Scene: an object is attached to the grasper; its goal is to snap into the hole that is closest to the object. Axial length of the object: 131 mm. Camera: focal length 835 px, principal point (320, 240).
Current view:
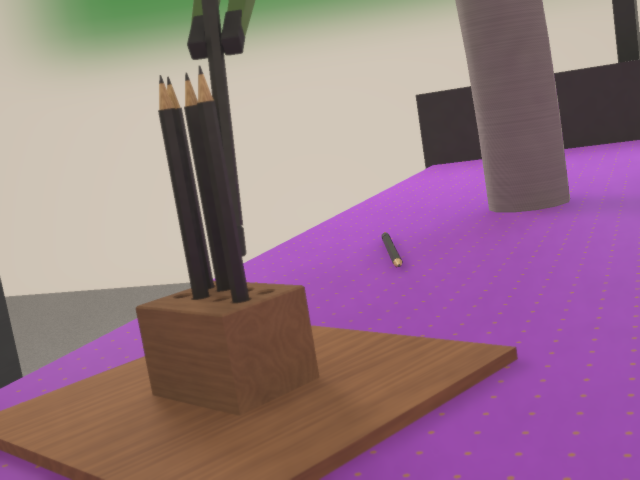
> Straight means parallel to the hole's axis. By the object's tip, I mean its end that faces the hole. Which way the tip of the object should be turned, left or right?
It should be turned to the right.
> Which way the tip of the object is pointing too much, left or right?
It points too much to the left.
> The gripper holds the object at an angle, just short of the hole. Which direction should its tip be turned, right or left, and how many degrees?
Right, 4 degrees
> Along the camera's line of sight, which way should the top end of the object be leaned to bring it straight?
Toward the camera
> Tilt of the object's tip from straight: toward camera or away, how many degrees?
Toward, 7°
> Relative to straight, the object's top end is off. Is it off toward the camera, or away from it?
away
